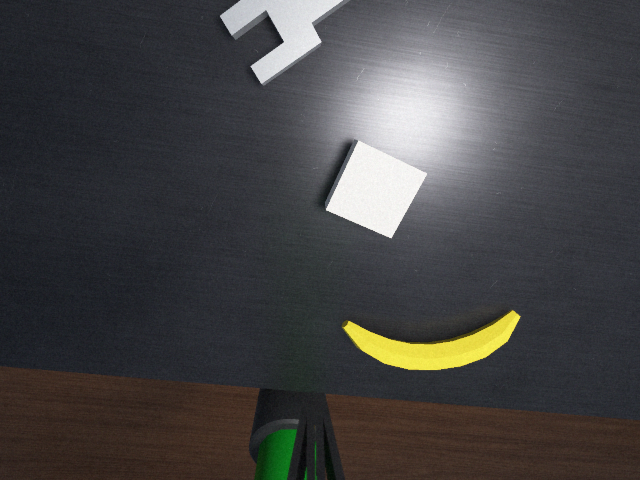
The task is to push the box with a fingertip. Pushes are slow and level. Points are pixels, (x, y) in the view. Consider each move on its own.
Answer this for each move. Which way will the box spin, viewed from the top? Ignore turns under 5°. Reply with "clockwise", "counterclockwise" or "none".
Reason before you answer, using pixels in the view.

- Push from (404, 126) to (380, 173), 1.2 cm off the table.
Center of mass: (373, 189)
The line of the push goes through the center of mass.
That leaves almost no lever to turn it.
Answer: none

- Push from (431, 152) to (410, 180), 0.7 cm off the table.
Center of mass: (373, 189)
Looking along the push, its line passes 2.3 cm left of the center of mass.
Pushing on the left turns it clockwise.
Answer: clockwise

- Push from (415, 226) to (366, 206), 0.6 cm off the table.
Center of mass: (373, 189)
Looking along the push, its line passes 1.6 cm left of the center of mass.
Pushing on the left turns it clockwise.
Answer: clockwise
